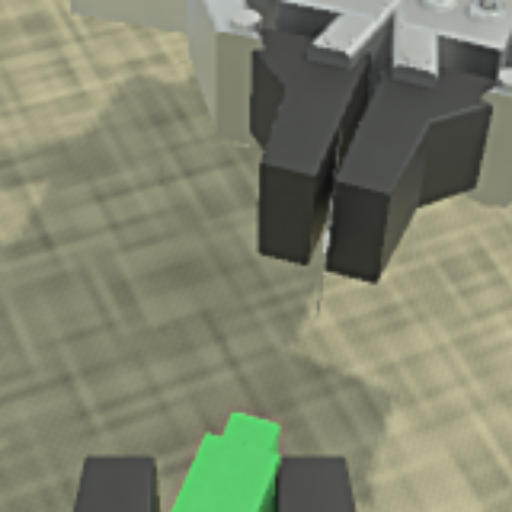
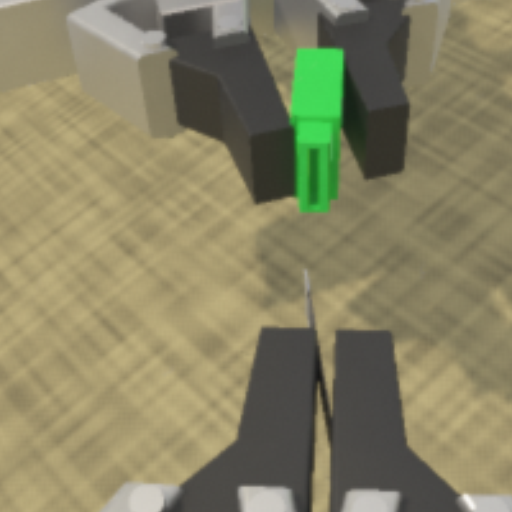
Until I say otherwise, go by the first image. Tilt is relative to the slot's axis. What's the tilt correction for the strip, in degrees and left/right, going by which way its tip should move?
11° left
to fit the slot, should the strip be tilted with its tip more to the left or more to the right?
left
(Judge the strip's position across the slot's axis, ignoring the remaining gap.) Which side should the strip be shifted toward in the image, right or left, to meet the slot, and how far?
Right, 1 mm
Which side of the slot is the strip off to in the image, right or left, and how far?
Left, 1 mm
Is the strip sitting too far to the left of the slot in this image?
Yes
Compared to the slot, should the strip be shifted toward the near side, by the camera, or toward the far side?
Toward the far side, 2 mm.
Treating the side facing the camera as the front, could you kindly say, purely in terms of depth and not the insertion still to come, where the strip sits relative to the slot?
In front of it
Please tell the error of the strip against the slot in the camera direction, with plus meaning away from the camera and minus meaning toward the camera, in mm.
-2 mm
